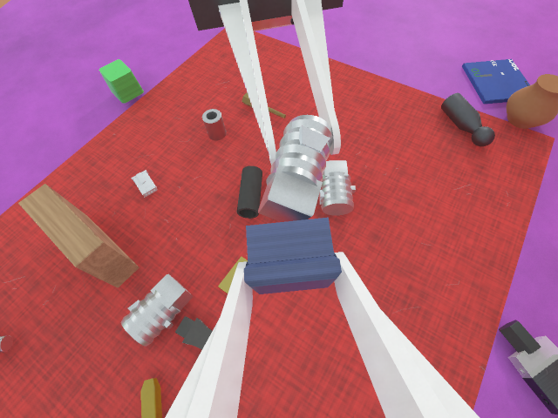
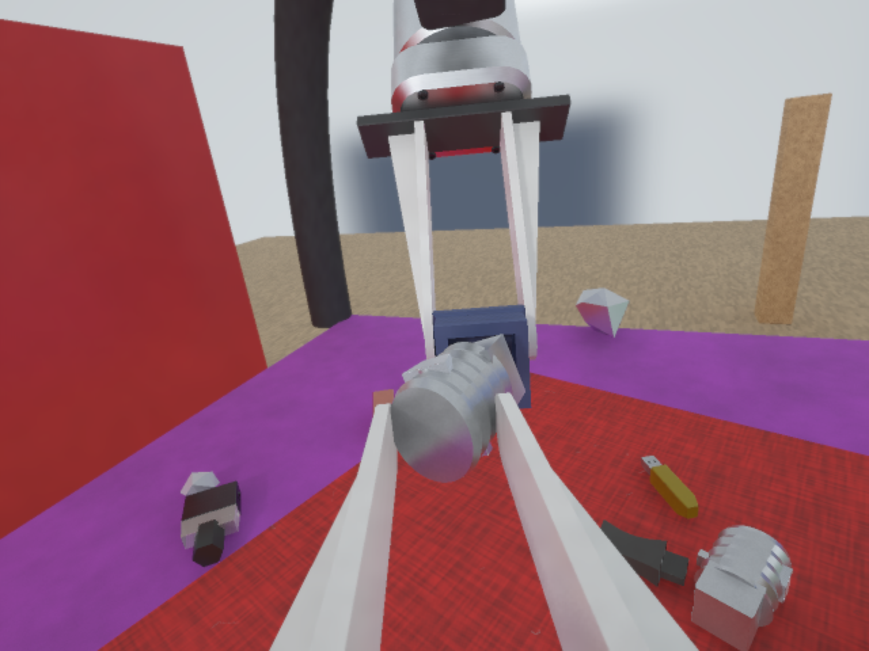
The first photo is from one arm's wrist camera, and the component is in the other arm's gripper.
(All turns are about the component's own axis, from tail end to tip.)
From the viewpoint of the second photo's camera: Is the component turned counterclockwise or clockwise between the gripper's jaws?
Counterclockwise
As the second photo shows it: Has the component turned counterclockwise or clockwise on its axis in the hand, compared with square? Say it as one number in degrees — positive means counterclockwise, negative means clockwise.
19
